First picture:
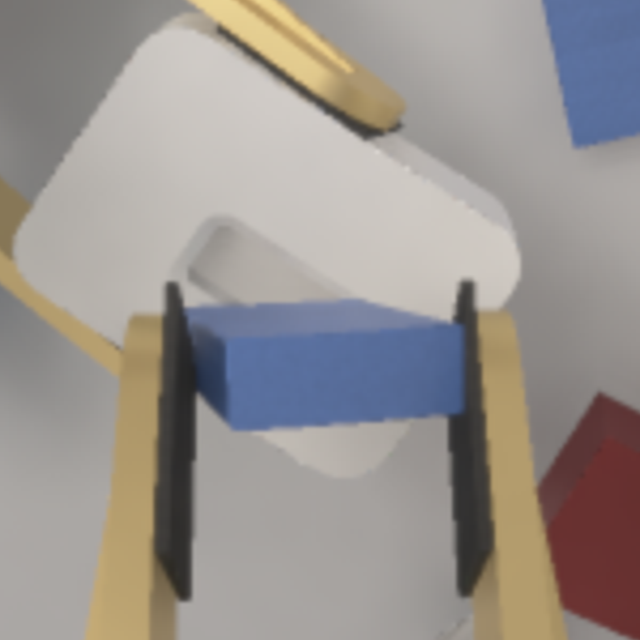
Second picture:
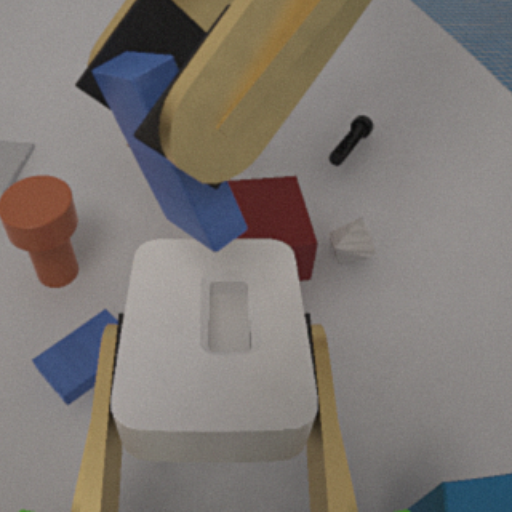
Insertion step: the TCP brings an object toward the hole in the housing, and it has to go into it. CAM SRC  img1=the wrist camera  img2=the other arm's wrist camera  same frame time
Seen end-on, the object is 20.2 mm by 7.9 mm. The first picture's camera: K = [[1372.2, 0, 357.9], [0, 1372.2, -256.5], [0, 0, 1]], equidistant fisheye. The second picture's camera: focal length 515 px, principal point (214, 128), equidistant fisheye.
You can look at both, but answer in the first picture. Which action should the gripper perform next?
Tilt the object's back end 11° left and 19° to the far side, pivoting on its leading end. Turn it 35° clockwise, as seen from its back end. Shift the object 1.1 mm left and 5.3 mm to the far side. Then guide it straight in.
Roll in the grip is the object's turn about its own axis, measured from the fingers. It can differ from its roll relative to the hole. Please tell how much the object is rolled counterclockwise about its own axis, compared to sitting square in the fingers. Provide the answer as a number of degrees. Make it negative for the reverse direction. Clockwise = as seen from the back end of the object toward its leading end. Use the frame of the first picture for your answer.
+2
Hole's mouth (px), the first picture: (271, 300)
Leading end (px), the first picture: (271, 339)
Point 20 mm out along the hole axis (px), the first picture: (256, 357)
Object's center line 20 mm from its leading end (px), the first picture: (312, 359)
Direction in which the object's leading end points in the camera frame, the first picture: [-0.24, 0.32, 0.91]
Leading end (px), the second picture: (204, 223)
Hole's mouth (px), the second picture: (229, 309)
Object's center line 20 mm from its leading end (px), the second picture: (162, 136)
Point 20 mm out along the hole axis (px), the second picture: (231, 246)
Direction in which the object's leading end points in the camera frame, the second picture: [0.36, 0.85, 0.39]
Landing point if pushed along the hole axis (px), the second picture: (205, 311)
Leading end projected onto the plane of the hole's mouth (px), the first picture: (290, 264)
